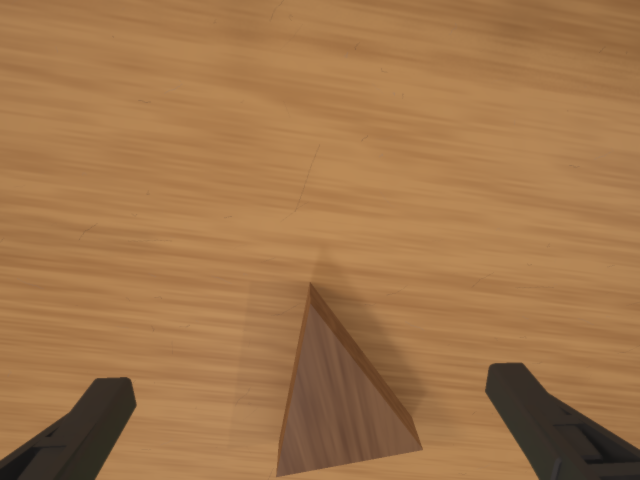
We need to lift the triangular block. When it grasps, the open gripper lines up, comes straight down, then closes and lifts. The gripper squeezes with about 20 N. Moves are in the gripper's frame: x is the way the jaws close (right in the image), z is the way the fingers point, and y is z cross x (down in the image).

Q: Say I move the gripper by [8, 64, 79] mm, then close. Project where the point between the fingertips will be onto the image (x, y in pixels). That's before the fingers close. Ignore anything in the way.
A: [329, 379]

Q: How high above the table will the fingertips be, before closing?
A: 9 mm

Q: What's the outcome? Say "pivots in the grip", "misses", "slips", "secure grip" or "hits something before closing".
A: secure grip

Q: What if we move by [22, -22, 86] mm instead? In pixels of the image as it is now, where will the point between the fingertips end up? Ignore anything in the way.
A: [357, 208]

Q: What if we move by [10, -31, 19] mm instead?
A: [344, 243]

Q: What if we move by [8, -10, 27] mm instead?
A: [337, 296]

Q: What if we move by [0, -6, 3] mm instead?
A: [312, 356]
